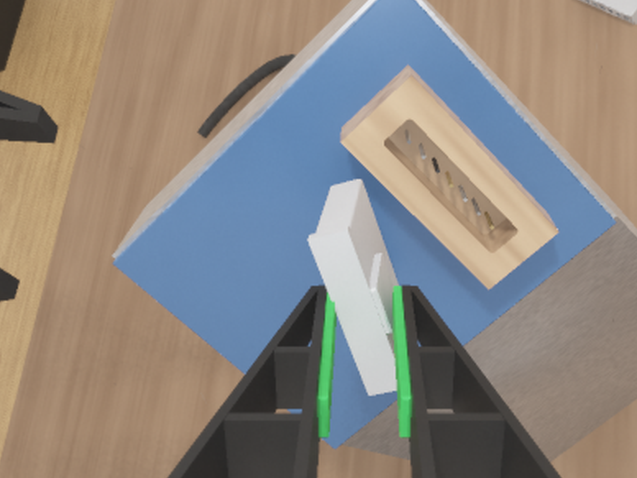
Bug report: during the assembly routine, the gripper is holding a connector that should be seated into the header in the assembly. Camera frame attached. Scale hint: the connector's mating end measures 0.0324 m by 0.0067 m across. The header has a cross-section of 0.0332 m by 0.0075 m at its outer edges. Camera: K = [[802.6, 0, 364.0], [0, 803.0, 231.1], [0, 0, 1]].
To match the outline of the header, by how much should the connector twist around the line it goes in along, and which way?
Anticlockwise, 26.1°.
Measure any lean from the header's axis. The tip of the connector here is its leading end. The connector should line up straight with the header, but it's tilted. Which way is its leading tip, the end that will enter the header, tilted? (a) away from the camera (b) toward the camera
b
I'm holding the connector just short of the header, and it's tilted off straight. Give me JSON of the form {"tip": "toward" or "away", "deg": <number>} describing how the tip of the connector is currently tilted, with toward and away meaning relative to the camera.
{"tip": "toward", "deg": 3.2}
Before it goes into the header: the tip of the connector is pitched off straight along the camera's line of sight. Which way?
Toward the lens
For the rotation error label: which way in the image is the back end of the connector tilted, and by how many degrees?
Left, 6.4°
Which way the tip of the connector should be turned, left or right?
It should be turned to the left.
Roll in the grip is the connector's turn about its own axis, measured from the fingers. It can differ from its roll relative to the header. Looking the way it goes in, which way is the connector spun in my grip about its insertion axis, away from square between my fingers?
Counterclockwise
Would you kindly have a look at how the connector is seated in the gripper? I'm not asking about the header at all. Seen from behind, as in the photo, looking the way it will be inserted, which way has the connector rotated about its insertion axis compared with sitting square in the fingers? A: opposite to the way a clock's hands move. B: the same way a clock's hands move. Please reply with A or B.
A
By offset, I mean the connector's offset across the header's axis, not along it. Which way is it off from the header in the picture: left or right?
Left
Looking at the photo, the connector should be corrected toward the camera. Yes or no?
Yes
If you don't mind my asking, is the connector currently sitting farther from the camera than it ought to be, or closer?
farther
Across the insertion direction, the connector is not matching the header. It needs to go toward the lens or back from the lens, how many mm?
Toward the lens, 10.2 mm.
